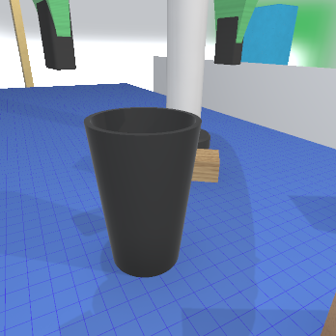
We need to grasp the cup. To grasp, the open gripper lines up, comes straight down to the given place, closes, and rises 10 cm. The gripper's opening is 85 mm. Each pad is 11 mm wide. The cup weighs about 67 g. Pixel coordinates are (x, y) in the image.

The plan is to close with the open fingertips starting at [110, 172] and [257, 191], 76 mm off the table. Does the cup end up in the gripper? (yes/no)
no
